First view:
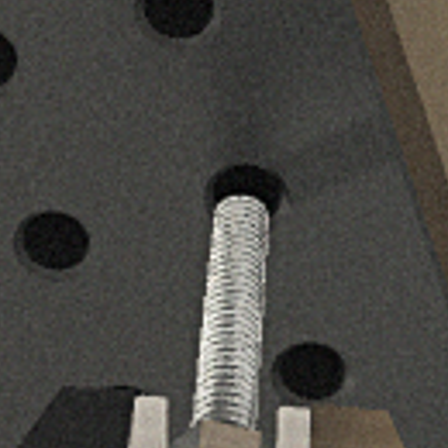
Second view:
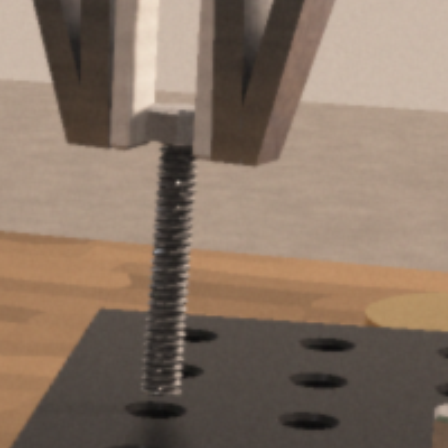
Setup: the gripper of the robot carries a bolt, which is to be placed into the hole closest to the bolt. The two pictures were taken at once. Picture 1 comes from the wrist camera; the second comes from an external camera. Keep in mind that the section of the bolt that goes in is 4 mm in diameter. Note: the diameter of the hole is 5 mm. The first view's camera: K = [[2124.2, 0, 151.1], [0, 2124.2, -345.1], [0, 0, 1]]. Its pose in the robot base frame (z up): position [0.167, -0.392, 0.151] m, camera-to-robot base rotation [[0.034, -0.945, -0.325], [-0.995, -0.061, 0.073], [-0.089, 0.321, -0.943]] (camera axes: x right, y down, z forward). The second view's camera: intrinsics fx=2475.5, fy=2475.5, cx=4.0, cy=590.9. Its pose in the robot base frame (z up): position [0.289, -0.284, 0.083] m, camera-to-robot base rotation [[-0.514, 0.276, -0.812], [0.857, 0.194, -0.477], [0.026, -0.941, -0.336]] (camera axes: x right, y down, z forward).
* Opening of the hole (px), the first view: (247, 199)
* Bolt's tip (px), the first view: (241, 216)
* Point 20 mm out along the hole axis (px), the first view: (232, 377)
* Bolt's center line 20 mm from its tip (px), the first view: (224, 413)
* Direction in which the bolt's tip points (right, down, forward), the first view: [0.09, -0.38, 0.92]
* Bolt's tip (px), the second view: (160, 393)
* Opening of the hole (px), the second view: (155, 409)
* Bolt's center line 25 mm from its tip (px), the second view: (180, 133)
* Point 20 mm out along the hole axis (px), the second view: (165, 206)
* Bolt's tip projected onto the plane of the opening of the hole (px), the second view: (159, 409)
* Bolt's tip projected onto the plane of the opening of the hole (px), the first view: (242, 202)
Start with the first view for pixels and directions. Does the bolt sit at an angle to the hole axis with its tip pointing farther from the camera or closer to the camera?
Closer
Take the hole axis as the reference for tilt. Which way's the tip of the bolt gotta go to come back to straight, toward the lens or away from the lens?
Away
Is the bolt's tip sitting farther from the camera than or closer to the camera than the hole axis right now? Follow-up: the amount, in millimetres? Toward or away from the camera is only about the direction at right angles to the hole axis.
Farther, 0.3 mm
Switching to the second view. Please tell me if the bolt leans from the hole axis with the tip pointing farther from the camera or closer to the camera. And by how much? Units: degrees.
Closer, 3.0°
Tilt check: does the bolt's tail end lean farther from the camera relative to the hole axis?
Yes
